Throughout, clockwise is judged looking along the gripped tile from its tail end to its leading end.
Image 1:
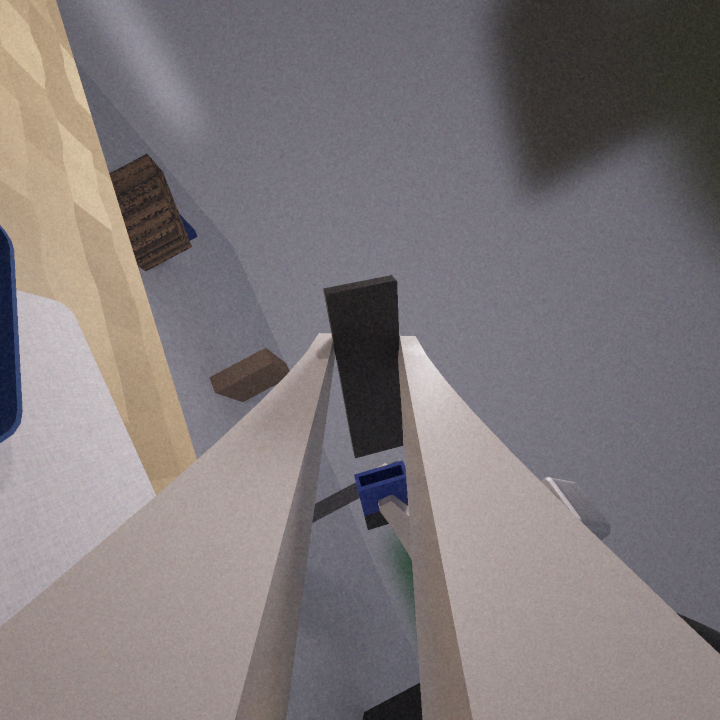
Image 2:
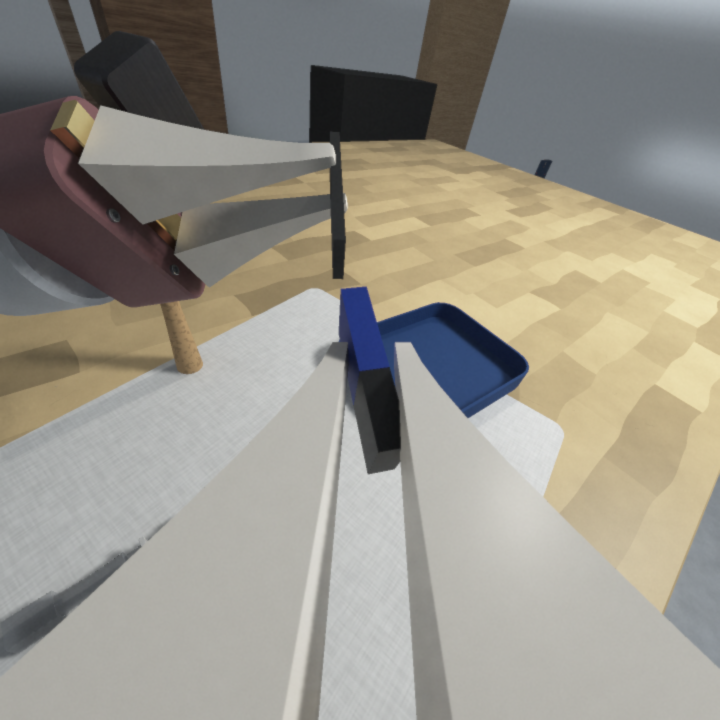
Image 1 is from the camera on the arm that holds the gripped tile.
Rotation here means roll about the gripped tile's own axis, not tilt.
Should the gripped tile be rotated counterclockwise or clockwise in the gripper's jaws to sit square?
Clockwise
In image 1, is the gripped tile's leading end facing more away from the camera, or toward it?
Away
